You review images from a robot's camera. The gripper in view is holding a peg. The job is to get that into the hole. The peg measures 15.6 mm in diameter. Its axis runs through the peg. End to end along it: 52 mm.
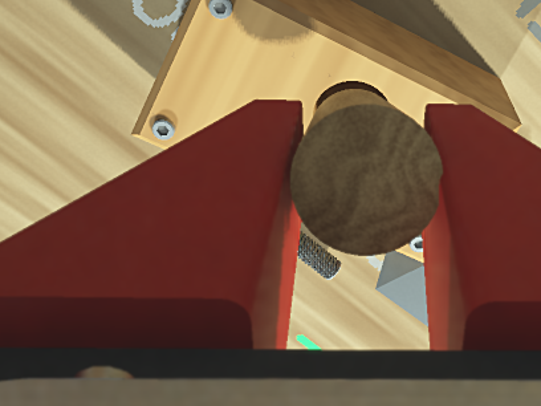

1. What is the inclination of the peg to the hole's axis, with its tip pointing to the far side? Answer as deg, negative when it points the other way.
20

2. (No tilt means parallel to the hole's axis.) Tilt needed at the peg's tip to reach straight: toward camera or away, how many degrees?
Toward, 20°

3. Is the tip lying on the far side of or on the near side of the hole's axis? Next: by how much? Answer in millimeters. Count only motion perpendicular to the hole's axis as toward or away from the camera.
near side, 6 mm

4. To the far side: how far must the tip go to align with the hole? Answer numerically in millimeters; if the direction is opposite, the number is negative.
6

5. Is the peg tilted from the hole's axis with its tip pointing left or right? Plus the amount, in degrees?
left, 1°

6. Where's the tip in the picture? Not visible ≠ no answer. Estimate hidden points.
[354, 133]

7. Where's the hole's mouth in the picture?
[352, 117]

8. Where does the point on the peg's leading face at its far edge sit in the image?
[353, 178]

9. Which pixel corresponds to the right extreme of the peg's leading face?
[399, 134]

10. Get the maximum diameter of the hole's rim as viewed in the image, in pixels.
80 px

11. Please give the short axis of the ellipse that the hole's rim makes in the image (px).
72 px

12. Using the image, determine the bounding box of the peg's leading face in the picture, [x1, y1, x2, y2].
[309, 88, 399, 178]

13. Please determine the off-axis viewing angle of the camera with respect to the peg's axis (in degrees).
5°

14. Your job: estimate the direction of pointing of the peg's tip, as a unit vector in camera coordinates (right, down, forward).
[-0.09, -0.06, 0.99]

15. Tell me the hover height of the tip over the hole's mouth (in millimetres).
19 mm

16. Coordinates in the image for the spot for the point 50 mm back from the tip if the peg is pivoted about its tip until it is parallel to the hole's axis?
[349, 328]

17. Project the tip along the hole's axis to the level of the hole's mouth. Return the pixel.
[356, 91]
